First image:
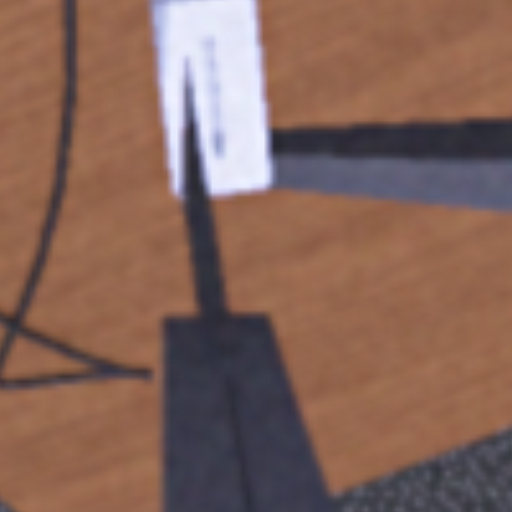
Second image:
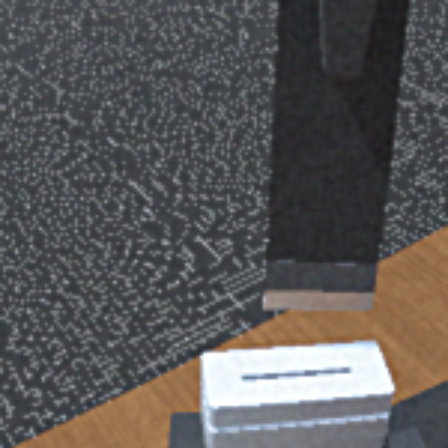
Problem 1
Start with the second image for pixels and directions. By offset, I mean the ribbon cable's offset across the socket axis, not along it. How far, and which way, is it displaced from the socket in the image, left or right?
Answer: 2.5 mm right
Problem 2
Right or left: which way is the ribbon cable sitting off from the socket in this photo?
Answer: right
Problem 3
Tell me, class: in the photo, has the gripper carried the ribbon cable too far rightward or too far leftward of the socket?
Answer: It has carried it too far rightward.
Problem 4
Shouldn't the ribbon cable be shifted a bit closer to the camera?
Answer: Yes
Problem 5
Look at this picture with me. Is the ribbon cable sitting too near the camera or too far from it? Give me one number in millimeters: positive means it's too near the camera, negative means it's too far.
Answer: -5.5 mm
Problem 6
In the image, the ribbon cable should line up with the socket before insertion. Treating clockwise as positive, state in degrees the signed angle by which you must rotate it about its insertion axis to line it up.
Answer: -8°
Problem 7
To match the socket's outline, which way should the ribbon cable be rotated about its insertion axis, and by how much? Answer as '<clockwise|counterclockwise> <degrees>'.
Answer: counterclockwise 8
